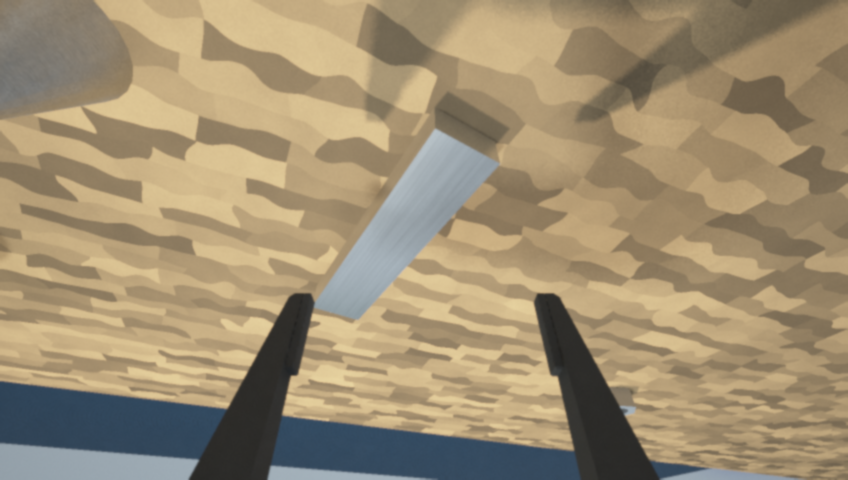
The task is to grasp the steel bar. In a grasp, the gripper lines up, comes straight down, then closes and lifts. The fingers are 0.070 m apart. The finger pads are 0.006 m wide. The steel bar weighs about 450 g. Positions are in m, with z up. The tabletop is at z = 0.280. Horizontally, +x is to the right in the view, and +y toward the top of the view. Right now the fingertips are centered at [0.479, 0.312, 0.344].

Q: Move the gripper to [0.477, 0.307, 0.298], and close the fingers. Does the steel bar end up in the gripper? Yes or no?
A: No

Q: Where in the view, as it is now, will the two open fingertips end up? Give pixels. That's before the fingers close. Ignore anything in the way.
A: [332, 207] and [503, 207]
